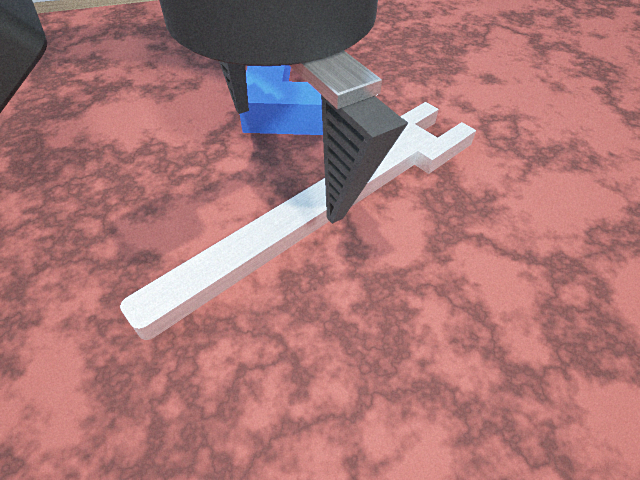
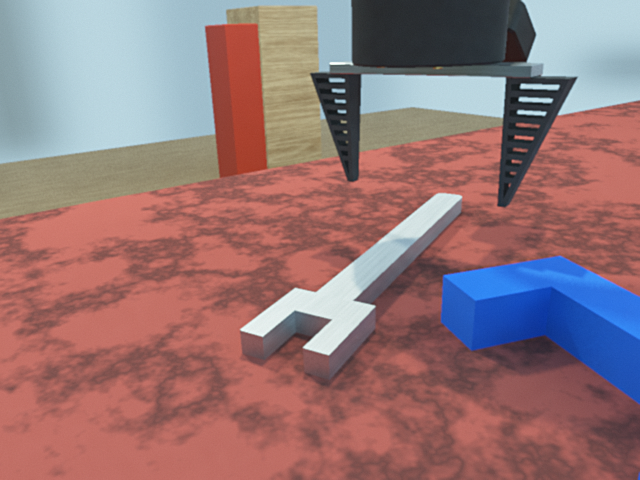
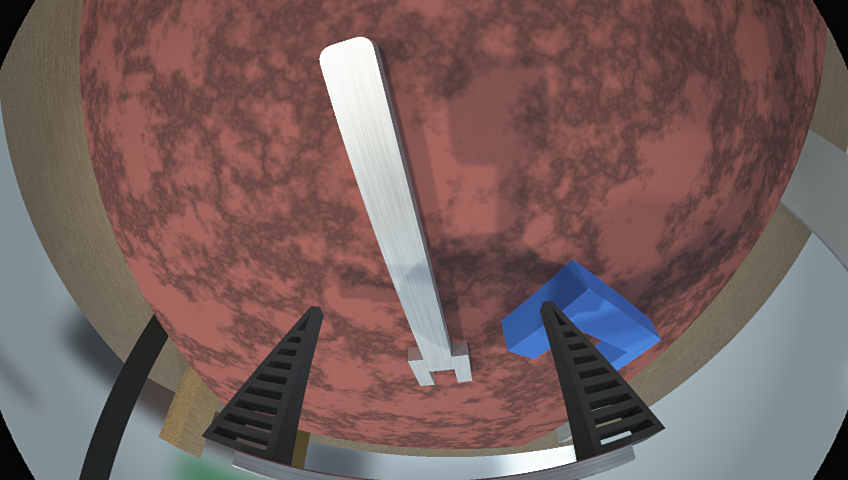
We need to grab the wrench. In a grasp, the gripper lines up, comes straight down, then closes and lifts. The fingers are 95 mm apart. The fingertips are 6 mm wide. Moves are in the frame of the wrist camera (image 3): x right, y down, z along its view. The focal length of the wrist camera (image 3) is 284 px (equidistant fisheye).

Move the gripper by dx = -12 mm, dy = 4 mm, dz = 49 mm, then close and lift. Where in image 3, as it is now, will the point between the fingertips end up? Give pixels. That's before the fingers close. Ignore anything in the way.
[409, 298]

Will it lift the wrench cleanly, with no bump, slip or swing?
Yes

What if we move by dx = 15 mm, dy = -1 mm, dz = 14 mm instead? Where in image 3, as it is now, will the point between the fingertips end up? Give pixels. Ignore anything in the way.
[463, 302]

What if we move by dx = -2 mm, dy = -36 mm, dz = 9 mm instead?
[425, 225]

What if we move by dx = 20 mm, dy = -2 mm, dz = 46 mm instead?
[465, 287]
